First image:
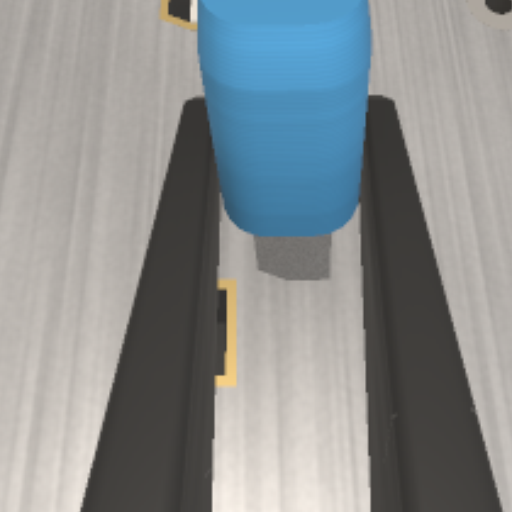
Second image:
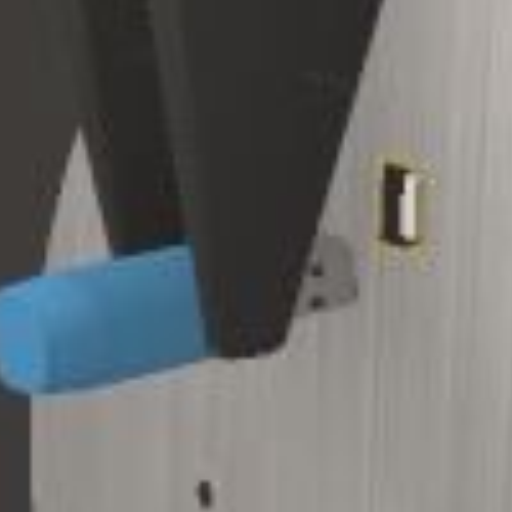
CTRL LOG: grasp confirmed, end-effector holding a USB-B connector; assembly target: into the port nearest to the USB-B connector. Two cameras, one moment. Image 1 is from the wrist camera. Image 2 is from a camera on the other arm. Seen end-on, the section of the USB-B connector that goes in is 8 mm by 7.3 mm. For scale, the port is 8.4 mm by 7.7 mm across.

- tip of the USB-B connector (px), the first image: [293, 244]
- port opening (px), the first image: [187, 331]
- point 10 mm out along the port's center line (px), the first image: [183, 298]
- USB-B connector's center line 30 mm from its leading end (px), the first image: [285, 65]
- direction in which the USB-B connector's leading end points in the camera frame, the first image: [0.01, 0.64, 0.77]
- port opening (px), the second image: [402, 207]
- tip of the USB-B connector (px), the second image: [337, 270]
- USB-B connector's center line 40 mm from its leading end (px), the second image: [15, 343]
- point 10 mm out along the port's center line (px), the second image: [321, 213]
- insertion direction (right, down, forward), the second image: [0.82, -0.12, 0.56]
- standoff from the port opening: 0.001 m
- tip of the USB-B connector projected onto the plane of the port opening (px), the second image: [342, 269]
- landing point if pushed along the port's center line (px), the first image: [292, 247]

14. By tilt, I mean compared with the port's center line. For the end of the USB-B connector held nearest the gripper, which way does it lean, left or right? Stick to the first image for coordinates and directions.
left

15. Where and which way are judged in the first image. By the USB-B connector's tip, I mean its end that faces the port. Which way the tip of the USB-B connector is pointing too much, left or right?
It points too much to the right.

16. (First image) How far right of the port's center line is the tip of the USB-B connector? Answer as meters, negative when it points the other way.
0.010

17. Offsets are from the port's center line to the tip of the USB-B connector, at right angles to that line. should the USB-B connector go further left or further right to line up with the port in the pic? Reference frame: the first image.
further left

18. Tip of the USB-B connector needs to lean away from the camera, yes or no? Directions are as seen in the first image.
Yes

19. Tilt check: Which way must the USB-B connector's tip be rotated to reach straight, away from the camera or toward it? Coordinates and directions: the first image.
The tip must be rotated 5° away from the camera.

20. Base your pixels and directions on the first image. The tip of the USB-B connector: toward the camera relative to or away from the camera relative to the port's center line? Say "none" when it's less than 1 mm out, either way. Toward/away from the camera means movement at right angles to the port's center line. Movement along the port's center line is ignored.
away

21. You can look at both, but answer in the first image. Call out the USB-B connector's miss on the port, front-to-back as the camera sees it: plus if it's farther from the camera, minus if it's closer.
+9 mm

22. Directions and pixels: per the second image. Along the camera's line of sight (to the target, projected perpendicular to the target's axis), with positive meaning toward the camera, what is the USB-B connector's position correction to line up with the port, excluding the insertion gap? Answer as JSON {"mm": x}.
{"mm": 12}

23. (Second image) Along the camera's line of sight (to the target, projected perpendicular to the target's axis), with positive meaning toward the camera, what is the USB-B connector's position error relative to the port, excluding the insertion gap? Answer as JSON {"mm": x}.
{"mm": -12}

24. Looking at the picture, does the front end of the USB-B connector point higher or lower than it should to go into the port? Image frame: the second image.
higher

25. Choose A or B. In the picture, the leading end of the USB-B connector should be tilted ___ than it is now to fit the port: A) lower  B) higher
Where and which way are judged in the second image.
A
